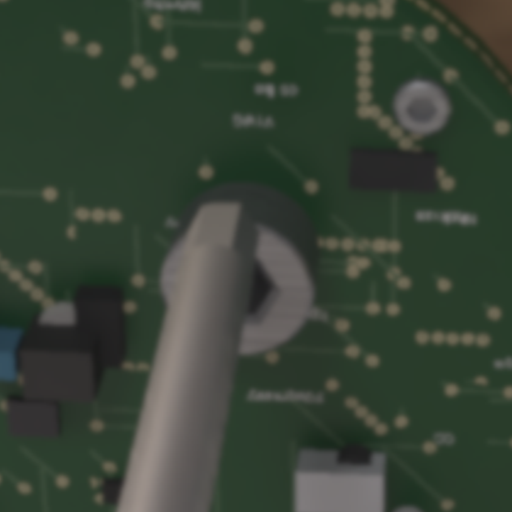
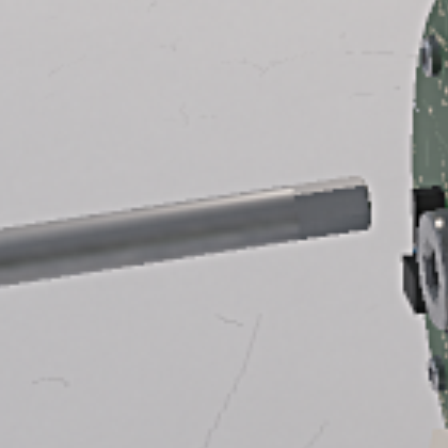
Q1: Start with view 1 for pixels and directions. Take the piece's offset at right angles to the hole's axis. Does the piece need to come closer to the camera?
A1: No.

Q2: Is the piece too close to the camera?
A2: Yes.

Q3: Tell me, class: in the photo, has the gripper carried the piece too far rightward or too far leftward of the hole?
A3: It has carried it too far leftward.

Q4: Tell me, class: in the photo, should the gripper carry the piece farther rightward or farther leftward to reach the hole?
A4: It should carry it farther rightward.

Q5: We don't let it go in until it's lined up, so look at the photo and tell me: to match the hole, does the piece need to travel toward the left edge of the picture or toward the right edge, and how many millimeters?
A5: Toward the right edge, 2.8 mm
